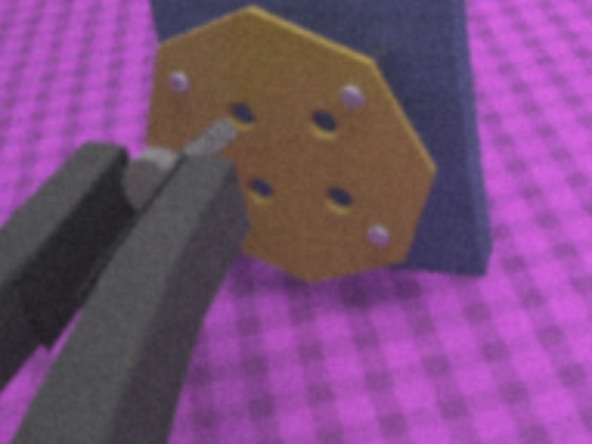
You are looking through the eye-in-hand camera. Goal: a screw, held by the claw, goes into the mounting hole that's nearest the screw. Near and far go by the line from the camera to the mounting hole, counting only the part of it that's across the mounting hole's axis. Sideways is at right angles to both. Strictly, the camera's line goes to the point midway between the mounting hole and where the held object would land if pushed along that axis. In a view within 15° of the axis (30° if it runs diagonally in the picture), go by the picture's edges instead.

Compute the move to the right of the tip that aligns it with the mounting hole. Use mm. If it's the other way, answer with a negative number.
+0.9
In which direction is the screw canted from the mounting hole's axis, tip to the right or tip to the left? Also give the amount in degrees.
right, 8°
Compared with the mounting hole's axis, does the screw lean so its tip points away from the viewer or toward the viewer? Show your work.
If it were straight, the screw would be seen about 44° from end-on
It's seen about 37° from end-on
Its rear end leans 44 - 37 = 7° toward the viewer, so its tip points away from the viewer
Final answer: away
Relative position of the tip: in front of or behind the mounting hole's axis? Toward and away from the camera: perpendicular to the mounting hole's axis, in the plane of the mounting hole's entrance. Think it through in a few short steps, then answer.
Tip at [225, 130], mounting hole at [241, 116]
Gap along the axis ≈ 3.9 mm
Pushed straight in, it lands at [233, 119]
Its miss has a component of 6.9 px away from the viewer
Scale that way ≈ 3.64 px/mm
Offset = 6.9 / 3.64 = 1.9 mm
Final answer: behind
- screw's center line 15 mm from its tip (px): [187, 160]
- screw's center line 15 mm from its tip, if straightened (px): [191, 174]
